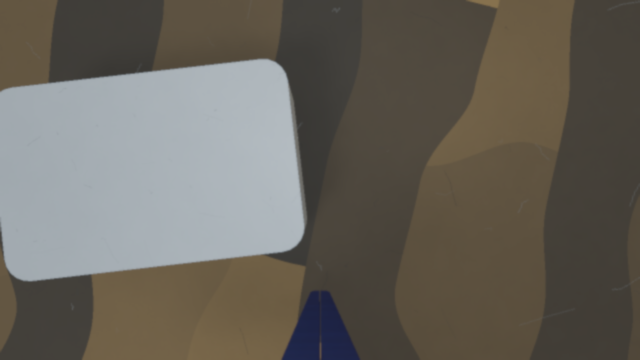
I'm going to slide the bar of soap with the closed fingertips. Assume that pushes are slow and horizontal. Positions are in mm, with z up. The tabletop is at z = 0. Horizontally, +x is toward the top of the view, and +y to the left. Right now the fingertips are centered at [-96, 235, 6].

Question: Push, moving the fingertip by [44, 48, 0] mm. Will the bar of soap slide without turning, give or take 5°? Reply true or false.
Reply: false
